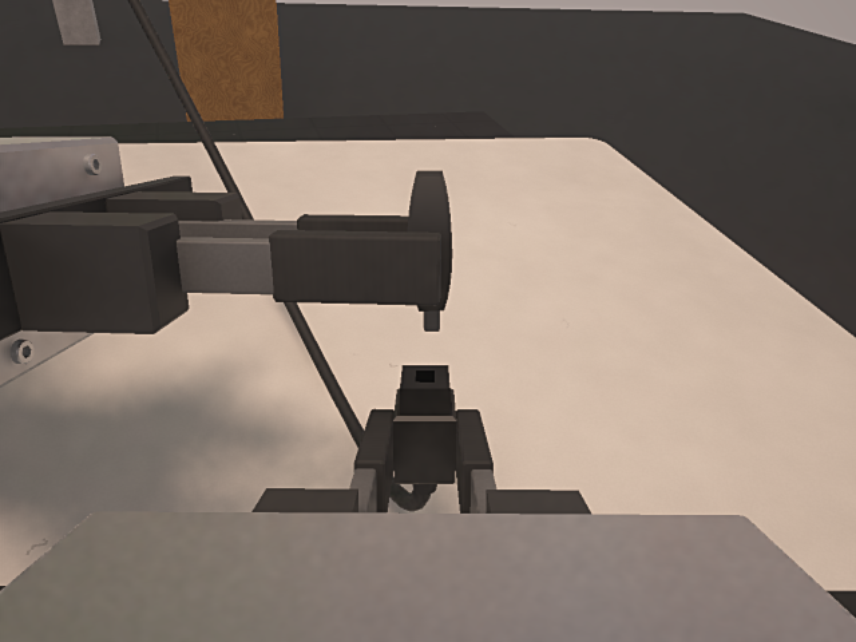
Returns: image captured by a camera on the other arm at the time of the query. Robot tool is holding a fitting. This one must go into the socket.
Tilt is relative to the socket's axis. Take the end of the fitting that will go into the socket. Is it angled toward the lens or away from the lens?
Away from the lens
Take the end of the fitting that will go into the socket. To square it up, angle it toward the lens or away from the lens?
Toward the lens
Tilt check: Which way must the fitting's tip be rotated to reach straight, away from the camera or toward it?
The tip must be rotated 3° toward the camera.
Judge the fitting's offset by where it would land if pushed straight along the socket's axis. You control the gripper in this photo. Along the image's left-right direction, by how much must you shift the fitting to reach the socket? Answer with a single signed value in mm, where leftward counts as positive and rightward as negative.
+1.5 mm
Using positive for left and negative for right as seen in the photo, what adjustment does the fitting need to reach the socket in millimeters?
+1.5 mm
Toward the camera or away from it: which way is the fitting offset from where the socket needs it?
Toward
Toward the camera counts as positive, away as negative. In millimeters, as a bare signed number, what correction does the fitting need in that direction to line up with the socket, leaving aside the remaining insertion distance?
-3.2
